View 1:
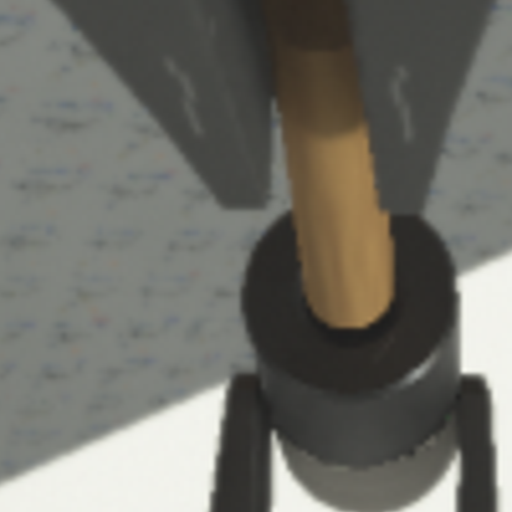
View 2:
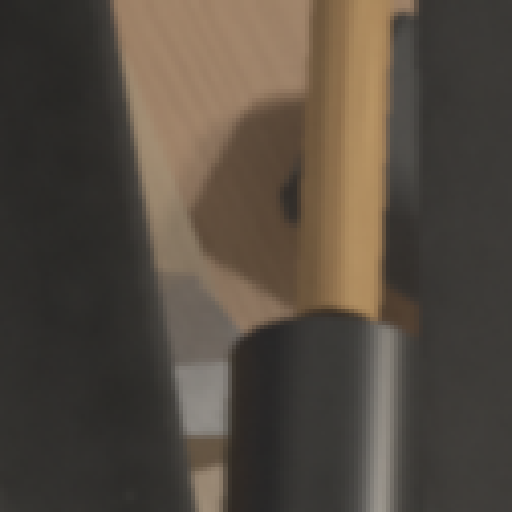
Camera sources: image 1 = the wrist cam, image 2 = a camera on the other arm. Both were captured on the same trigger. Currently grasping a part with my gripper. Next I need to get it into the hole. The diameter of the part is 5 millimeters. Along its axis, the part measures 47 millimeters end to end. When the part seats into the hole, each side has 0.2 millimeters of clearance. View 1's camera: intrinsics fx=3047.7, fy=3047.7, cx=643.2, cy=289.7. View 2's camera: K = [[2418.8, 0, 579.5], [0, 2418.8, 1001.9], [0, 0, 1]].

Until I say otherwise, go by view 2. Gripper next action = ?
It's lined up and straight, so push it straight in.
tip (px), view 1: [349, 286]
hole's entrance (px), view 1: [350, 293]
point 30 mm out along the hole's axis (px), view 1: [327, 134]
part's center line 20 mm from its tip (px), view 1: [338, 185]
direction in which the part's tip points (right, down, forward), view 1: [-0.07, 0.26, 0.96]
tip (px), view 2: [336, 326]
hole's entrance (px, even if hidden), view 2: [335, 359]
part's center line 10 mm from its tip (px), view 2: [343, 173]
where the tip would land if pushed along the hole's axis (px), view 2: [335, 358]
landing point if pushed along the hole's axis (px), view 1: [350, 295]
